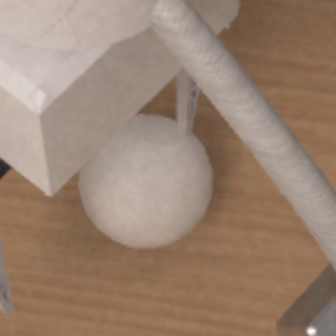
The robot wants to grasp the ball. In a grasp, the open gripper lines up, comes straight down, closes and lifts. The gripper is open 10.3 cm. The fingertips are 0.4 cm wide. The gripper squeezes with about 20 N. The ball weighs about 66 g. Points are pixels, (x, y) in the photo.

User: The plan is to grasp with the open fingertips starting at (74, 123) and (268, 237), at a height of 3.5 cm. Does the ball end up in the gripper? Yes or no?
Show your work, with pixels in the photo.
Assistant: Way in: clear.
The fingers overlap it by 2.4 cm from their tips.
Width at the pads: 5.7 cm
Once gripped, the pads press on it about 15° from head-on.
Weight: about 66 g
Center of mass: (145, 181), 0.4 cm horizontally from the middle of where it's gripped
The pads can hold that.
Answer: Yes
